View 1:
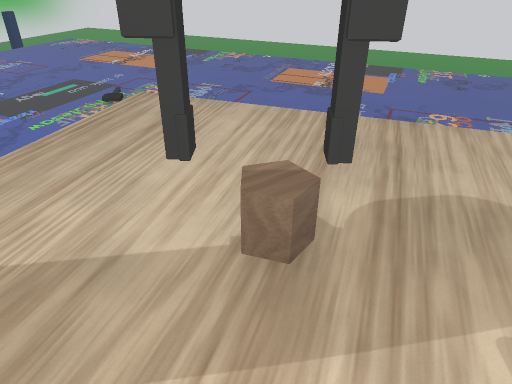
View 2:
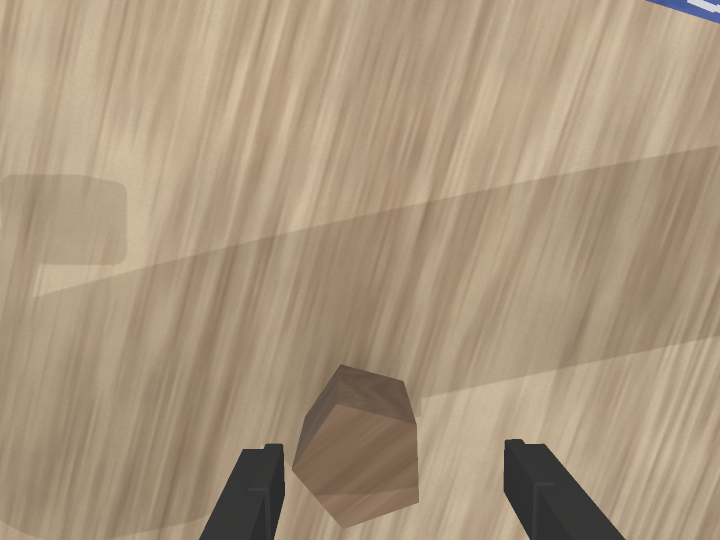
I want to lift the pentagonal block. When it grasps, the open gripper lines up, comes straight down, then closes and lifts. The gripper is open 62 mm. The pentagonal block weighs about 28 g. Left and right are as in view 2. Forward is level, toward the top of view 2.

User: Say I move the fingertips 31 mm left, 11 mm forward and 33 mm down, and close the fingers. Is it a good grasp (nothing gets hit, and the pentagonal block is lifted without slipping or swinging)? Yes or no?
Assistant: No

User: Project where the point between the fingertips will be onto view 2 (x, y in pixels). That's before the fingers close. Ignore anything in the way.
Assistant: (299, 387)

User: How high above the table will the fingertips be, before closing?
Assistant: 23 mm
